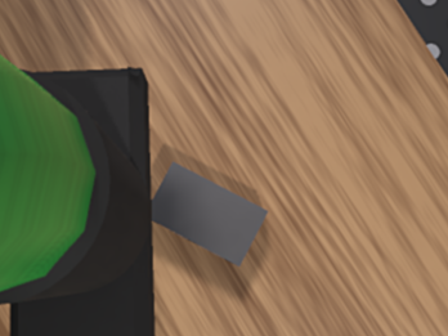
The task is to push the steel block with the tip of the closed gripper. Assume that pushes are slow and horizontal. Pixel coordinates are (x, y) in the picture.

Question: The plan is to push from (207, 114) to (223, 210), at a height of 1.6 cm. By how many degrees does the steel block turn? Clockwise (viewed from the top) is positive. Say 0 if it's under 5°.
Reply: 17
